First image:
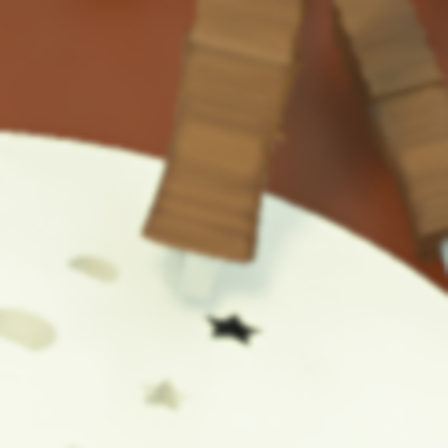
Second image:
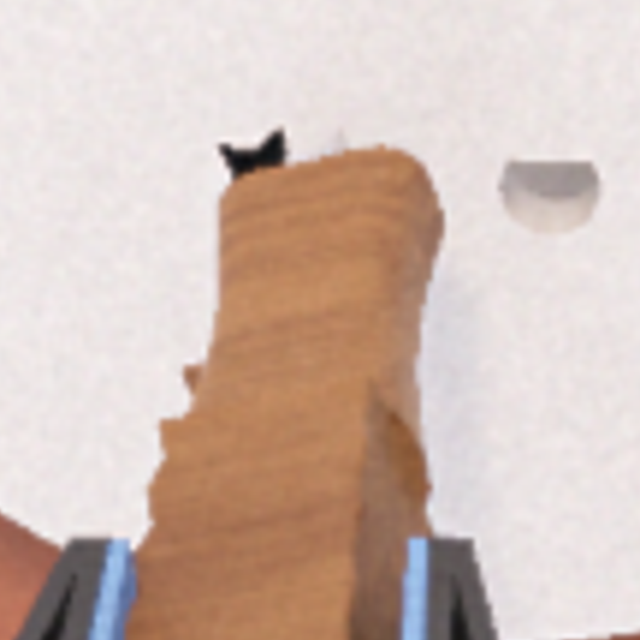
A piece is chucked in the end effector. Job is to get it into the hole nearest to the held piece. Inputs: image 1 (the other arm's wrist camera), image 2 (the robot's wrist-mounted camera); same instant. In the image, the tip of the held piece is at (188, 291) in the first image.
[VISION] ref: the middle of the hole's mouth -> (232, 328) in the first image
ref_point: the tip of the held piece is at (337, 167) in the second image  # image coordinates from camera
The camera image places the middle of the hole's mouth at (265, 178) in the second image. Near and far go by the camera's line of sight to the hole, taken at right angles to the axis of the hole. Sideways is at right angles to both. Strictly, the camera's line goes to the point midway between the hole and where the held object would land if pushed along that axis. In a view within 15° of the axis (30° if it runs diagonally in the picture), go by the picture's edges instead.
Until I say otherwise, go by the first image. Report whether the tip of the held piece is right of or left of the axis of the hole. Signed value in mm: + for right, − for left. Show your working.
Tip at (188, 291), hole at (232, 328)
Gap along the axis ≈ 4.8 mm
Pushed straight in, it lands at (181, 319)
Its miss has a component of 51.8 px left
Scale that way ≈ 6.96 px/mm
Offset = 51.8 / 6.96 = 7.4 mm
Answer: -7.4
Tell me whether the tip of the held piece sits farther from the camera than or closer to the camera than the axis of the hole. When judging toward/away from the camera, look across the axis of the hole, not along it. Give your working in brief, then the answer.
The first image: tip at (188, 291), hole at (232, 328)
The second image: tip at (337, 167), hole at (265, 178)
Let g be the gap along the axis, d the offset away from the first image's camera, and s the offset to the right in the first image
s ≈ -7.4 mm
In the first image it looks 3.6 mm out along the axis: 0.87 g + 0.5 d + 0.01 s = 3.6
In the second image it looks 4.7 mm across the axis (right is positive): 0.7 d - 0.72 s = 4.7
Solving: g = 4.7 mm, d = -0.9 mm
Answer: Closer
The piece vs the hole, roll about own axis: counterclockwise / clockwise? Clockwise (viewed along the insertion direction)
Counterclockwise
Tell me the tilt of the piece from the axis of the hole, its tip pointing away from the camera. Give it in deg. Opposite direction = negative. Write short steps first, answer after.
If it were straight, the piece would be seen about 61° from end-on
It's seen about 72° from end-on
Its rear end leans 72 - 61 = 11° farther from the camera, so its tip points closer to the camera
Answer: -11
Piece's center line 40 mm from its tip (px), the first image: (249, 20)
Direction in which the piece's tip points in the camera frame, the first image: [-0.23, 0.95, 0.21]
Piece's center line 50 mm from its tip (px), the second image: (280, 629)
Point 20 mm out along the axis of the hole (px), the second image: (213, 286)
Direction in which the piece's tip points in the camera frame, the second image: [-0.01, -0.63, 0.78]
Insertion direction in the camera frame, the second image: [0.07, -0.47, 0.88]
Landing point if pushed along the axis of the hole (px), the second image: (347, 143)
